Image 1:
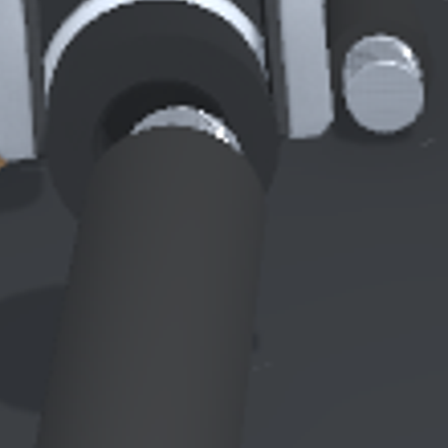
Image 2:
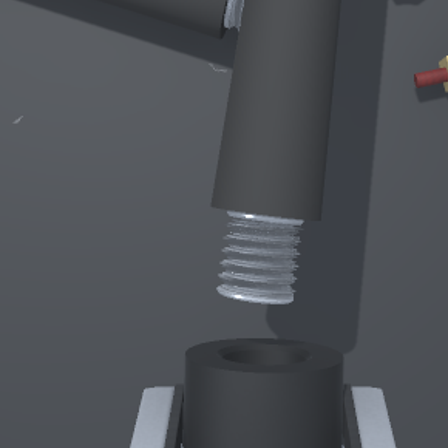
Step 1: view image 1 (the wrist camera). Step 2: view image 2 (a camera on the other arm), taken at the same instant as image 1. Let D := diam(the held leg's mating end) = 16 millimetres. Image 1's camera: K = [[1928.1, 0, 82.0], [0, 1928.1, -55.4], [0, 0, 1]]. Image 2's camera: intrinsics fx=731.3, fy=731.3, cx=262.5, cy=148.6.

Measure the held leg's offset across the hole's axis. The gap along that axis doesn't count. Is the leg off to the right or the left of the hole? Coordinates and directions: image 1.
It's off to the right.
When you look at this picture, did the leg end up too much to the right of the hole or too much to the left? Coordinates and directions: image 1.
right
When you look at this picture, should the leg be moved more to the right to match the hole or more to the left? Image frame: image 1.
left
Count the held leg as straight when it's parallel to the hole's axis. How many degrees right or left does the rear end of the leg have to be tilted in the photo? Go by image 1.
6° right.
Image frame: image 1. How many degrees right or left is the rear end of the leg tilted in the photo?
6° left.
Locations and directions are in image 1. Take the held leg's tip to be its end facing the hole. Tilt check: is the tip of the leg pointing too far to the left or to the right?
right
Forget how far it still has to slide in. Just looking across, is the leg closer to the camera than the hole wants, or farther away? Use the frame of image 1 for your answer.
closer
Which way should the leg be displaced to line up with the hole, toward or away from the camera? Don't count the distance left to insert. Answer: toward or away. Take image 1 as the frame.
away
